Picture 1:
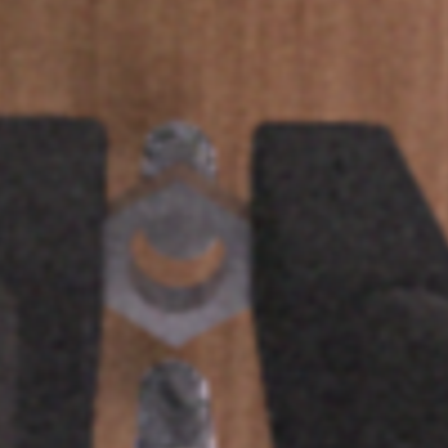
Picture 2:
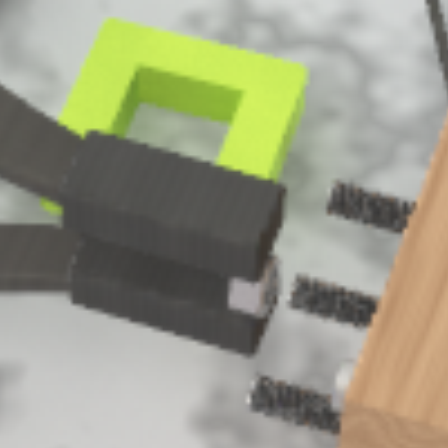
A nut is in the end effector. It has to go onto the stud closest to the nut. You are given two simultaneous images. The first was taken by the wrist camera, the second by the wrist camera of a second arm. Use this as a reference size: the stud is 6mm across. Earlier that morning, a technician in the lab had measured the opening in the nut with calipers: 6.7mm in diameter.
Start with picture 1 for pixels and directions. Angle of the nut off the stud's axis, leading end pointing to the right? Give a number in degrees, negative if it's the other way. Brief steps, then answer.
Leading end at (178, 239)
10 mm back along its center line: (174, 289)
If it were straight, that would be at (180, 289)
The difference has a component of 5.4 px to the left
At about 15.66 px/mm, that's 5.4 / 15.66 = 0.3 mm
Its back end leans asin(0.3 / 10) = 2° that way, so its leading end points to the right
Answer: 2
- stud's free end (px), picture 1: (181, 221)
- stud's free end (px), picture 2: (292, 290)
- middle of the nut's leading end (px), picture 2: (270, 286)
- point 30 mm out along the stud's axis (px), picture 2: (108, 237)
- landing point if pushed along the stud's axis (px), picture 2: (292, 292)
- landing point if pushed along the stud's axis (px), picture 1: (177, 223)
